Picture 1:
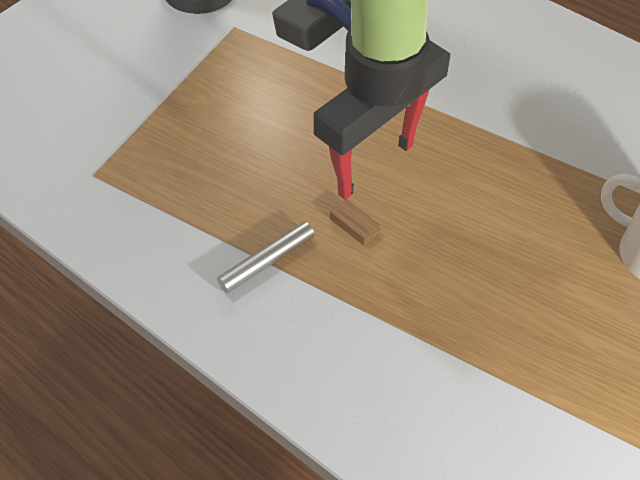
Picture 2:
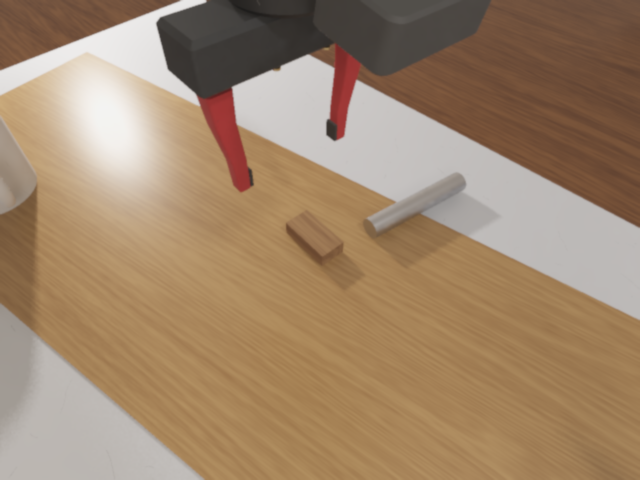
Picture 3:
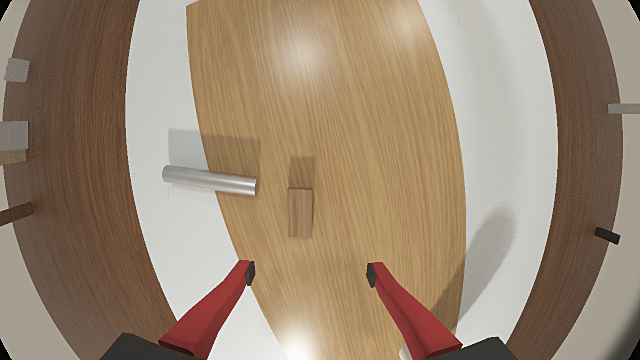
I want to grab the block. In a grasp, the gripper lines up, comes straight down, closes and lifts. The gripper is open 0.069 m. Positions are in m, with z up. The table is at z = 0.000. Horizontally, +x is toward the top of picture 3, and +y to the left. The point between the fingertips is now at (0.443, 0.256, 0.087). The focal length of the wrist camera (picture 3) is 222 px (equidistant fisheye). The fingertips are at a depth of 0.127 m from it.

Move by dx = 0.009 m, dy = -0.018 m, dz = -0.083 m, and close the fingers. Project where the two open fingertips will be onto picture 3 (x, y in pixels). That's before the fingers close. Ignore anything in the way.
(293, 214) and (365, 215)

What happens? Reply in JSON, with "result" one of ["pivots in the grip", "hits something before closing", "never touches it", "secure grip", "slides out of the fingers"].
{"result": "hits something before closing"}
